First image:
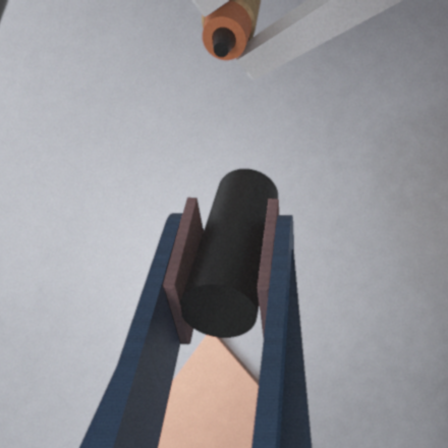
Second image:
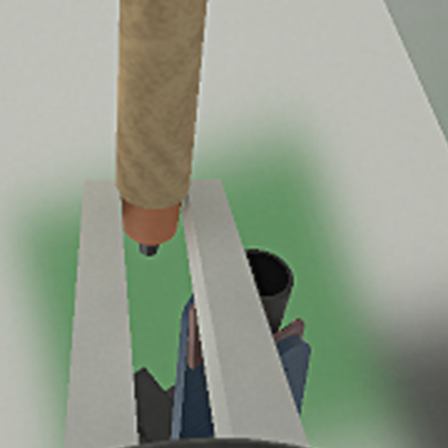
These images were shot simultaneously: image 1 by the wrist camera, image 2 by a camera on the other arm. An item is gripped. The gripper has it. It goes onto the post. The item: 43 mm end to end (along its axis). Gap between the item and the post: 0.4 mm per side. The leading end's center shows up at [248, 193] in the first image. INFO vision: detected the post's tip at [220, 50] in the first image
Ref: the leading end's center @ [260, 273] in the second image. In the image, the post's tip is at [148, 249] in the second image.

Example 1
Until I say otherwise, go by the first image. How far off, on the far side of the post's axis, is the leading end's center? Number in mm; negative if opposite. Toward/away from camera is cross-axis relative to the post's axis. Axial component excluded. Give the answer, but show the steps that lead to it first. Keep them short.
The first image: leading end at [248, 193], post at [220, 50]
The second image: leading end at [260, 273], post at [148, 249]
Let g be the gap along the axis, d the offset away from the first image's camera, and s the offset to the right in the first image
s ≈ 14.0 mm
In the first image it looks 31.4 mm out along the axis: 0.39 g + 0.91 d - 0.11 s = 31.4
In the second image it looks 3.7 mm out along the axis: 0.69 g - 0.59 d + 0.41 s = 3.7
Solving: g = 20.5 mm, d = 27.4 mm
So: 27.4
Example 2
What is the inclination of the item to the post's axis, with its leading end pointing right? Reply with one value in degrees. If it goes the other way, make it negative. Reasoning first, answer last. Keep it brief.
Leading end at [248, 193]
30 mm back along its center line: [228, 271]
If it were straight, that would be at [237, 272]
The difference has a component of 8.8 px left
At about 4.55 px/mm, that's 8.8 / 4.55 = 1.9 mm
Its tail end leans asin(1.9 / 30) = 4° that way, so its leading end points right
So: 4
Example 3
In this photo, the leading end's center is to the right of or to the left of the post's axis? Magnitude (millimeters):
14.0 mm right
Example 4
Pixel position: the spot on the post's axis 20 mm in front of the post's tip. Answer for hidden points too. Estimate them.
[210, 84]
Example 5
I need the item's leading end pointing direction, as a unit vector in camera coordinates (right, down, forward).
[0.04, -0.66, 0.75]
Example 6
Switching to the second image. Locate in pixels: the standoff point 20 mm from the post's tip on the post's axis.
[144, 311]
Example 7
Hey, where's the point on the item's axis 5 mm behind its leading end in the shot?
[257, 287]
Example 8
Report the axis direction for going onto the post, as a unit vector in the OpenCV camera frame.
[-0.01, -0.82, -0.58]
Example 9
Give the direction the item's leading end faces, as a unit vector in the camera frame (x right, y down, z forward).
[0.04, -0.79, -0.61]
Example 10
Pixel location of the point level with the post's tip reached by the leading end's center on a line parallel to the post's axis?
[271, 212]
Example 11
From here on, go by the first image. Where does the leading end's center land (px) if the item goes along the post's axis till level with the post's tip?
[254, 153]
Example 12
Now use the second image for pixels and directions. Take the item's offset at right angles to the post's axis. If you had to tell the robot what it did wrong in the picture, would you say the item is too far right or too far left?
I'd say it's too far right.
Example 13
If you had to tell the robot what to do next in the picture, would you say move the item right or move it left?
I'd say move it left.
